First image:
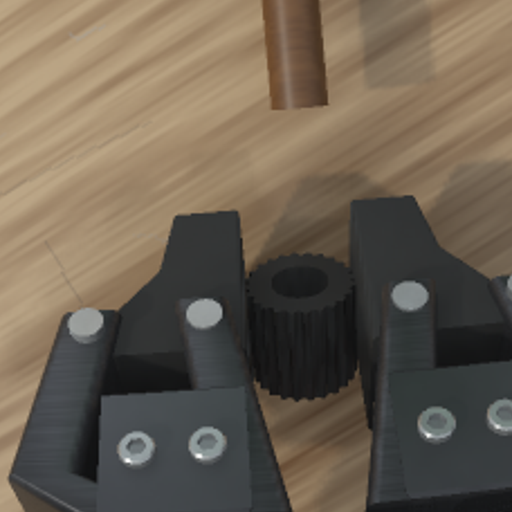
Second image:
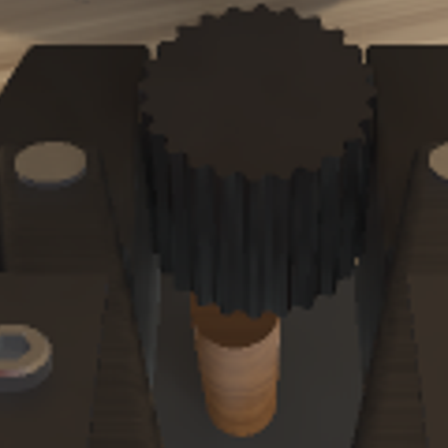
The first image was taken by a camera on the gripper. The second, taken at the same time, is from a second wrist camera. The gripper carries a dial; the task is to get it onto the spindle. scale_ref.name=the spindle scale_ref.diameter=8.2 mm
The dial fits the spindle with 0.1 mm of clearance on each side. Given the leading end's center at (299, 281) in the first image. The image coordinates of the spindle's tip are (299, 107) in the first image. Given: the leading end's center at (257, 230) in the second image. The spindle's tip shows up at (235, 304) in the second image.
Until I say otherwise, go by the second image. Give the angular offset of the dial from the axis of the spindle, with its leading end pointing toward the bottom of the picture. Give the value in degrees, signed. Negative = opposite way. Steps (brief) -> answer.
Leading end at (257, 230)
10 mm back along its center line: (257, 144)
If it were straight, that would be at (257, 190)
The difference has a component of 48.6 px toward the top of the picture
At about 13.5 px/mm, that's 48.6 / 13.5 = 3.6 mm
Its tail end leans asin(3.6 / 10) = 21° that way, so its leading end points toward the bottom of the picture
Answer: 21
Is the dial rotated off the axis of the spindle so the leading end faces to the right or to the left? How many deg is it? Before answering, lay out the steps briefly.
Leading end at (257, 230)
10 mm back along its center line: (257, 144)
If it were straight, that would be at (257, 190)
The difference has a component of 0.2 px to the right
At about 14.27 px/mm, that's 0.2 / 14.27 = 0.0 mm
Its tail end leans asin(0.0 / 10) = 0° that way
Answer: 0 deg
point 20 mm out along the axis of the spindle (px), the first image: (311, 245)
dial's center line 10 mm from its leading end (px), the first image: (303, 337)
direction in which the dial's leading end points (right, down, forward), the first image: [-0.09, -0.88, -0.47]
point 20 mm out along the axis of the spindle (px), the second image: (231, 244)
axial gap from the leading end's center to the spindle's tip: 25.1 mm
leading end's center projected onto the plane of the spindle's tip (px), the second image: (258, 308)
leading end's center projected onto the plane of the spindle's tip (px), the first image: (285, 108)
